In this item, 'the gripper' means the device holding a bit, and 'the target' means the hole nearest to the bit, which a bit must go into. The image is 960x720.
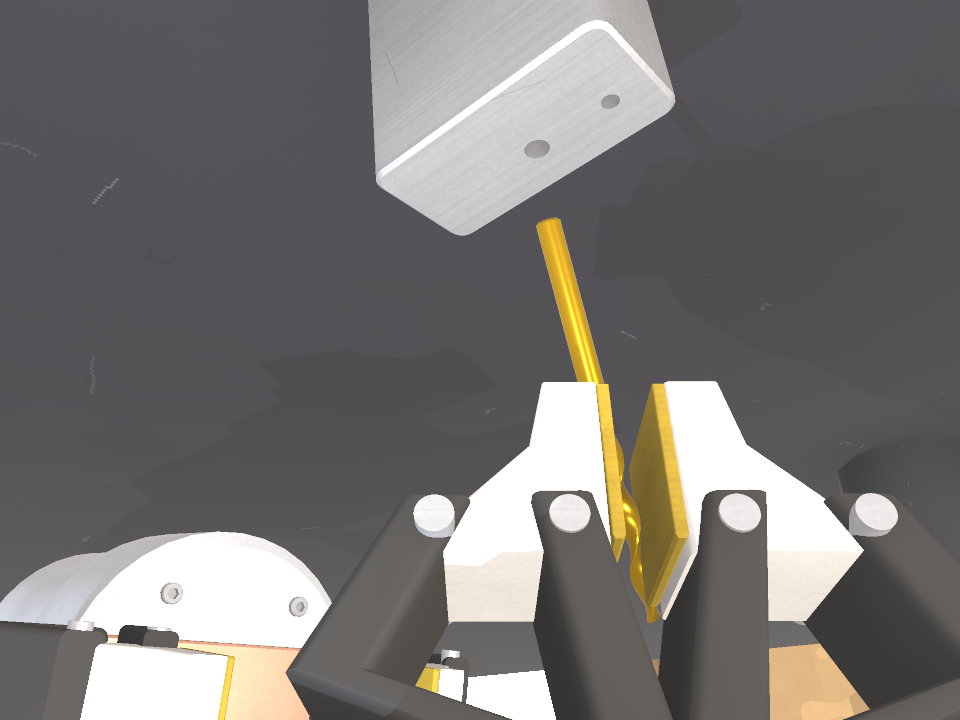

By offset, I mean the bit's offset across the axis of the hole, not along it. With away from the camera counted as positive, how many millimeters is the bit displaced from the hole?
2.2 mm
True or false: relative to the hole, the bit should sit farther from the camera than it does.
False
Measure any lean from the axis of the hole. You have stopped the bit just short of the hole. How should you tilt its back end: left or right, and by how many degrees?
Left, 5°
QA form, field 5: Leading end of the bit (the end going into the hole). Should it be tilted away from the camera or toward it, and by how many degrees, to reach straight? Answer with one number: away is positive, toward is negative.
29°
